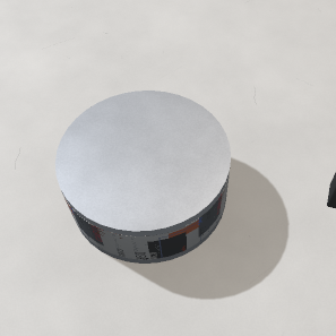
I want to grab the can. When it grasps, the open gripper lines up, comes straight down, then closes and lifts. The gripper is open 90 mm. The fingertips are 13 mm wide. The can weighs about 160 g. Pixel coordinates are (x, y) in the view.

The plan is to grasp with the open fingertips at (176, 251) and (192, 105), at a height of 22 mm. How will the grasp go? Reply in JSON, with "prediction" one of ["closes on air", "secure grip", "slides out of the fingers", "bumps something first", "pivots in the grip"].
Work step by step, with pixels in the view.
Way in: clear.
The fingers overlap it by 13 mm from their tips.
Width at the pads: 79 mm
Once gripped, the pads press on it about 20° from head-on.
Weight: about 160 g
Center of mass: (146, 174), 20 mm horizontally from the middle of where it's gripped
The pads can hold that.
Answer: {"prediction": "secure grip"}
